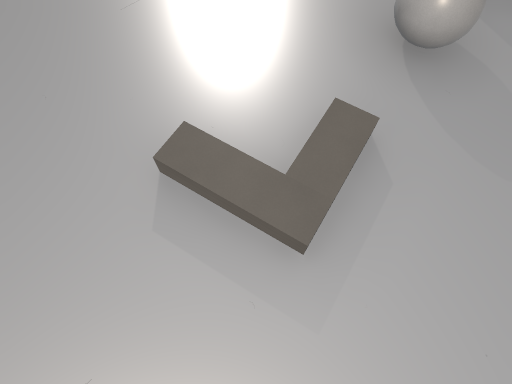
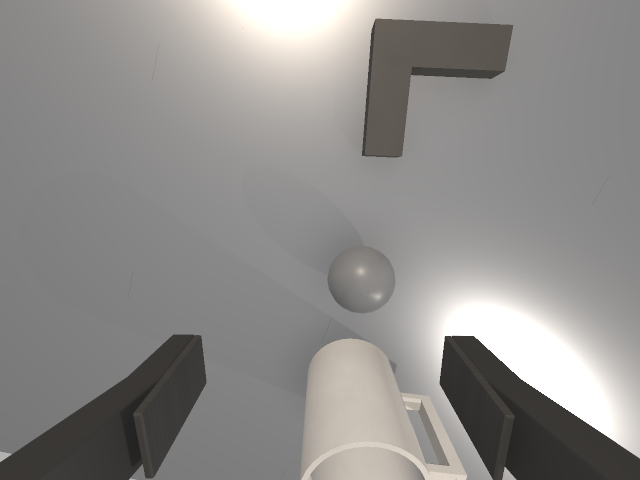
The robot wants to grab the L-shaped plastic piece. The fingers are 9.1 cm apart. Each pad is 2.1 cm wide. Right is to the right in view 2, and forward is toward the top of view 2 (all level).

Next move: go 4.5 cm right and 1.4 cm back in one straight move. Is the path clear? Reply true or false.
true
